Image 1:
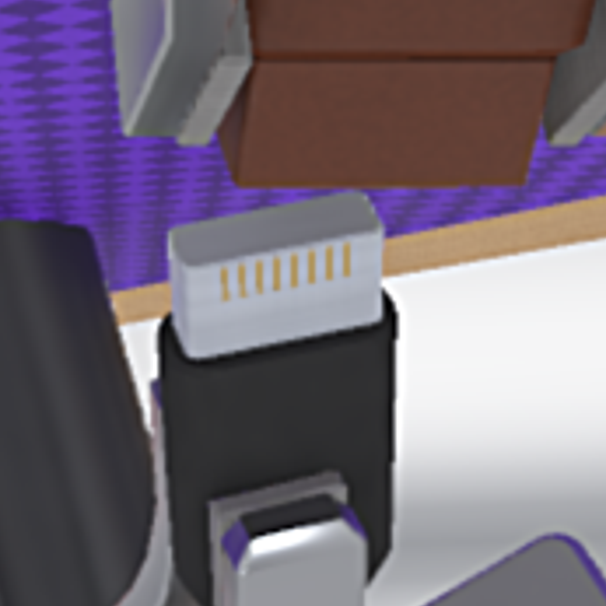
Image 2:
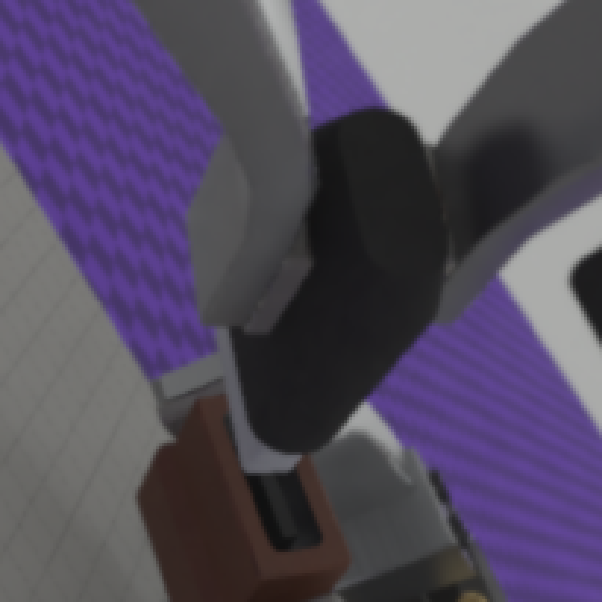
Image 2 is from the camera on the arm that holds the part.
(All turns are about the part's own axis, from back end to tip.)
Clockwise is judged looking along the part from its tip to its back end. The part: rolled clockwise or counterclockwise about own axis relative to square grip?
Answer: clockwise

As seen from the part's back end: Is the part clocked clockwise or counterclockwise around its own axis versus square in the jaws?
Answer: counterclockwise
